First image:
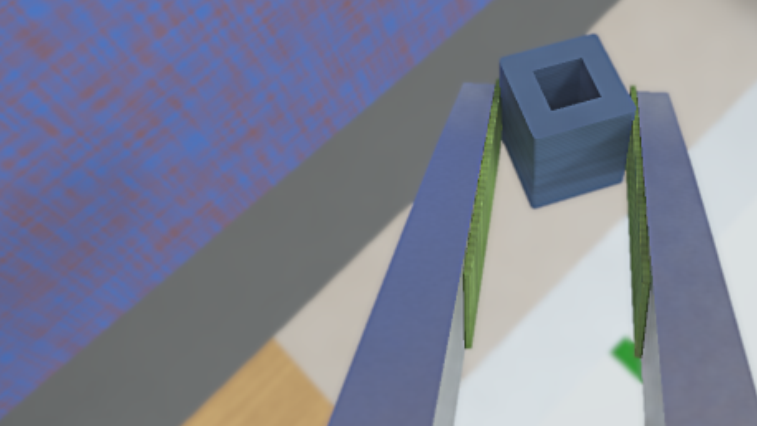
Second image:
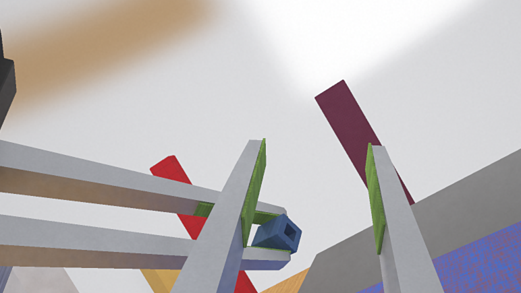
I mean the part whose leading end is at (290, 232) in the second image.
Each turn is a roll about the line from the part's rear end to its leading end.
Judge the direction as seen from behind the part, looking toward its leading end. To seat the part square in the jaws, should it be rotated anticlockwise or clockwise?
Clockwise
